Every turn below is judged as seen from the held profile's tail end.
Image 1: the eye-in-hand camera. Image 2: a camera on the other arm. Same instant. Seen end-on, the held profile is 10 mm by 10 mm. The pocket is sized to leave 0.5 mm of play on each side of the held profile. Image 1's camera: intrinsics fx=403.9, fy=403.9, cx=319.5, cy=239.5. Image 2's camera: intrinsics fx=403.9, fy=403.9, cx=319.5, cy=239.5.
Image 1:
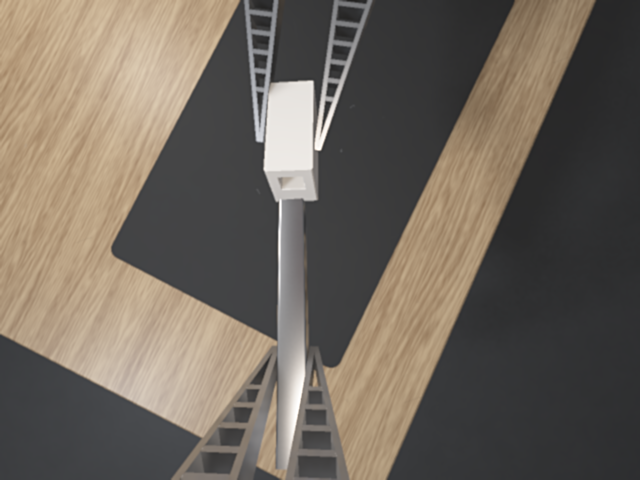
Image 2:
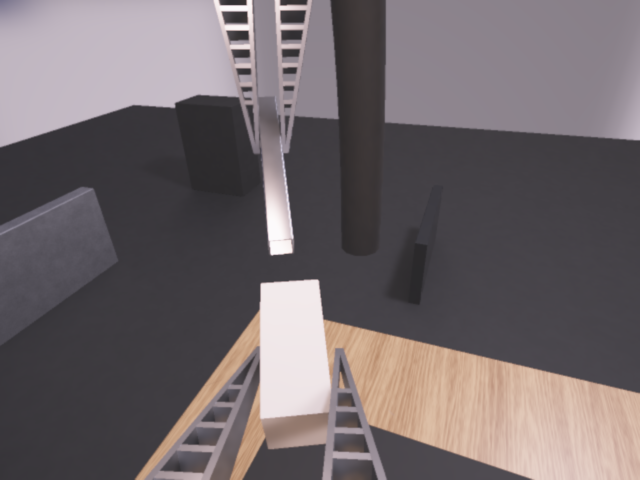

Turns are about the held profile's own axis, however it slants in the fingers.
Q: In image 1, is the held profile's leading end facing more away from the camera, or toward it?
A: away

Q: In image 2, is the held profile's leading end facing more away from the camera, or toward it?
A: toward
